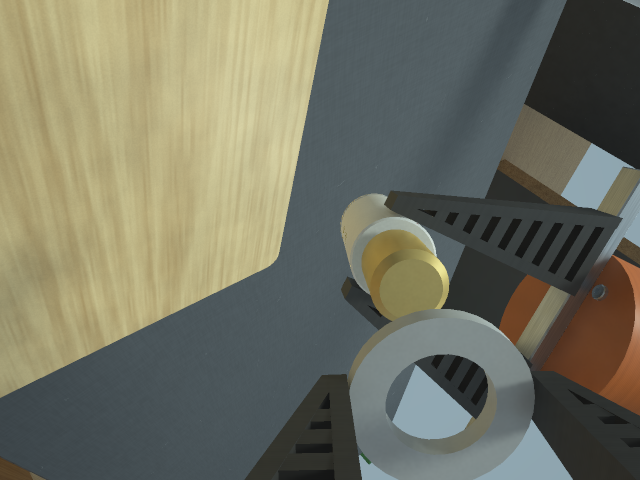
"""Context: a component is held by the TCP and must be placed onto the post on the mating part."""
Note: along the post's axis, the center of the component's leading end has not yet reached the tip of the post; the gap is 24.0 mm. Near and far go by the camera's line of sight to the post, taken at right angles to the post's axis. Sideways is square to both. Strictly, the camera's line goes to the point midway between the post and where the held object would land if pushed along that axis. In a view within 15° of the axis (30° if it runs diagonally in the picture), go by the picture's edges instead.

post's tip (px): (411,289)
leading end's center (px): (434,392)
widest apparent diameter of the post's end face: 64 px
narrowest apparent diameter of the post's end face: 59 px
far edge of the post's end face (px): (424,316)
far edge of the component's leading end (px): (471,460)
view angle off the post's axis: 21.6 degrees
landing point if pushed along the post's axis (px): (411,340)

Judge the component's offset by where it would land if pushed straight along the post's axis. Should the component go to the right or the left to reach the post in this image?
The right

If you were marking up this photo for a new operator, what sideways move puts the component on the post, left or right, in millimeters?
Right, 6 mm

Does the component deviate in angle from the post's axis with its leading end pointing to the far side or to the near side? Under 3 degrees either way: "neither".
neither

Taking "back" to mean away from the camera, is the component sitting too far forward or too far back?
too far back
